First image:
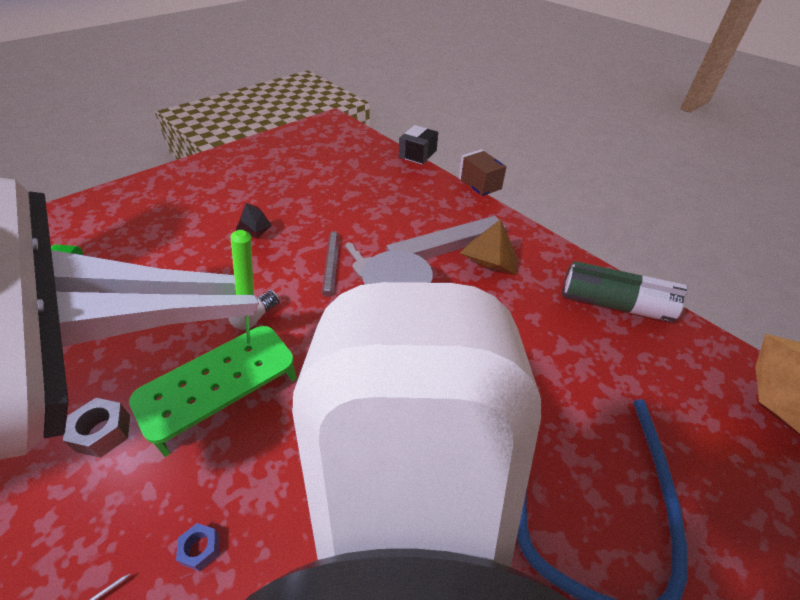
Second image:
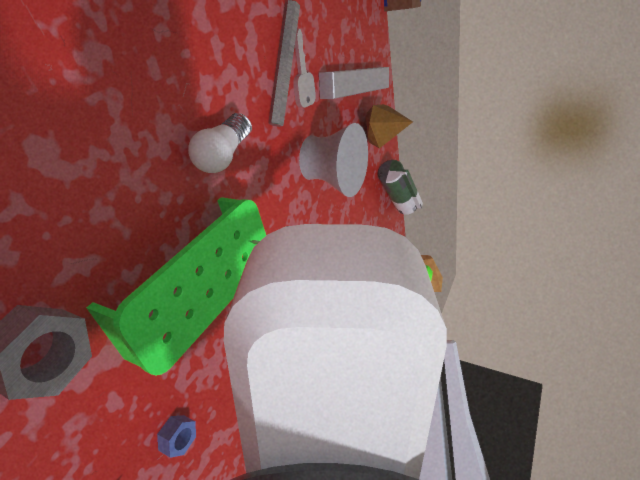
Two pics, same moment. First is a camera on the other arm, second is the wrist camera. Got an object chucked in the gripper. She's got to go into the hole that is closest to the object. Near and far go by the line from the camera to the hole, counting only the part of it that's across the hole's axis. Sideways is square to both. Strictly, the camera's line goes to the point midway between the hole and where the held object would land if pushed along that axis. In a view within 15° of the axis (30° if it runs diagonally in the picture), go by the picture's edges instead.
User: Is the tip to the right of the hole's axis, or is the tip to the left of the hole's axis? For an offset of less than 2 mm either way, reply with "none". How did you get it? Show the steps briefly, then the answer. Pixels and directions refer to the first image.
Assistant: Tip at (248, 345), hole at (248, 348)
Gap along the axis ≈ 5.5 mm
Pushed straight in, it lands at (250, 350)
Its miss has a component of 1.5 px to the right
Scale that way ≈ 1.81 px/mm
Offset = 1.5 / 1.81 = 0.8 mm
=> none

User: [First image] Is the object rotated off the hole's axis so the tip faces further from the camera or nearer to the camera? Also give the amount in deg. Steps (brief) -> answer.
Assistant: Tip at (248, 345)
50 mm back along its center line: (244, 284)
If it were straight, that would be at (226, 282)
The difference has a component of 6.1 px nearer to the camera
At about 1.35 px/mm, that's 6.1 / 1.35 = 4.5 mm
Its back end leans asin(4.5 / 50) = 5° that way, so its tip points further from the camera
=> further, 5°

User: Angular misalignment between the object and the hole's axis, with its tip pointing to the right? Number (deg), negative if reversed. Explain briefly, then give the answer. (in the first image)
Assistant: Tip at (248, 345)
50 mm back along its center line: (244, 284)
If it were straight, that would be at (226, 282)
The difference has a component of 16.1 px to the right
At about 2.13 px/mm, that's 16.1 / 2.13 = 7.6 mm
Its back end leans asin(7.6 / 50) = 9° that way, so its tip points to the left
=> -9

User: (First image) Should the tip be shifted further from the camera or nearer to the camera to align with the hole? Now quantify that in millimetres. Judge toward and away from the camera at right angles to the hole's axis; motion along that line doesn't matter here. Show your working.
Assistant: The first image: tip at (248, 345), hole at (248, 348)
The second image: tip at (248, 240), hole at (237, 235)
Let g be the gap along the axis, d the offset away from the first image's camera, and s the offset to the right in the first image
s ≈ 0.8 mm
In the first image it looks 1.7 mm out along the axis: 0.65 g + 0.76 d = 1.7
In the second image it looks 5.5 mm out along the axis: 0.77 g - 0.34 d + 0.54 s = 5.5
Solving: g = 5.5 mm, d = -2.5 mm
=> further, 2.5 mm

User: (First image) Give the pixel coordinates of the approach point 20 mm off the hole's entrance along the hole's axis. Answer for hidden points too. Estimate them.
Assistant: (240, 326)

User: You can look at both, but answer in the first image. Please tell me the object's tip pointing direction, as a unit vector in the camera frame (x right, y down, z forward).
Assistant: [-0.20, 0.67, 0.72]

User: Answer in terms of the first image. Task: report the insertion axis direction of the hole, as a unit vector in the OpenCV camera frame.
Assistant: [-0.02, 0.69, 0.72]

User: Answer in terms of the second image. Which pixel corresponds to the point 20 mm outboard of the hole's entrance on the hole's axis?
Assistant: (272, 242)

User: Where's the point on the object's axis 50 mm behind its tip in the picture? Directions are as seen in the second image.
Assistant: (352, 261)

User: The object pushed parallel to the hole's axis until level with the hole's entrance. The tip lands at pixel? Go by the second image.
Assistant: (239, 239)

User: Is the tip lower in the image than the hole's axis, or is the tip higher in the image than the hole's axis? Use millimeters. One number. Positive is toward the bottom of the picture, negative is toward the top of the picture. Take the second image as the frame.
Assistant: 1.6

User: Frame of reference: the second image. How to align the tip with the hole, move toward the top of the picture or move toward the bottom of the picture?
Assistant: up
